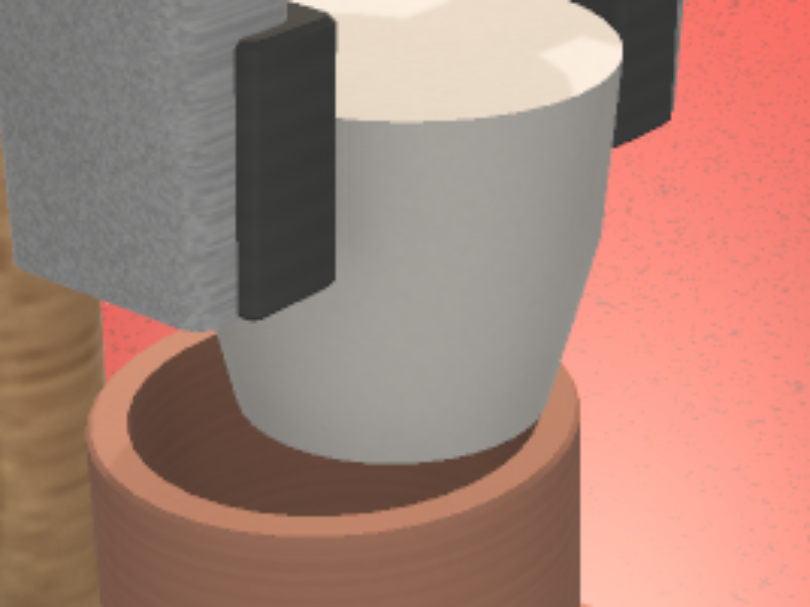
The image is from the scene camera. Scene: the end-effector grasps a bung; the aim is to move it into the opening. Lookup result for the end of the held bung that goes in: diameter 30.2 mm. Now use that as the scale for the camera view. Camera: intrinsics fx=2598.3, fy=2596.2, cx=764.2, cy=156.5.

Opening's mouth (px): (336, 406)
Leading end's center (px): (394, 389)
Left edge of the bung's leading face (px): (236, 391)
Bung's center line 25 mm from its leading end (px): (398, 78)
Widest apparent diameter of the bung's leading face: 311 px
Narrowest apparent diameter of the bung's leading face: 141 px
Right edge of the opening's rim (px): (540, 395)
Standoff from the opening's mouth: 2.5 mm
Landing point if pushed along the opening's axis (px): (394, 418)
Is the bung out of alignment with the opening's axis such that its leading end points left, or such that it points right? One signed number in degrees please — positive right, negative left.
-2.3
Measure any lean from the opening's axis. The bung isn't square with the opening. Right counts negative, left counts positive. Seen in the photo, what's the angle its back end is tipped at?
-2.3°
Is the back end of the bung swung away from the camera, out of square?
Yes
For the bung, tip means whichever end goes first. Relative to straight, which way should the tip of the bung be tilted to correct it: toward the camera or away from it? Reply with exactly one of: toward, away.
away
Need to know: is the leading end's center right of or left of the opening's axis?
Right
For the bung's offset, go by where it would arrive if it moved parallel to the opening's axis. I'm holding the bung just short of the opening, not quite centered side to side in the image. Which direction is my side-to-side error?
Rightward.
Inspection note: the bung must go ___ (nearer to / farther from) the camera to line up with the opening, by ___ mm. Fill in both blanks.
Farther from, 2.3 mm
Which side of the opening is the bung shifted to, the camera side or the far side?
The camera side, 2.3 mm.
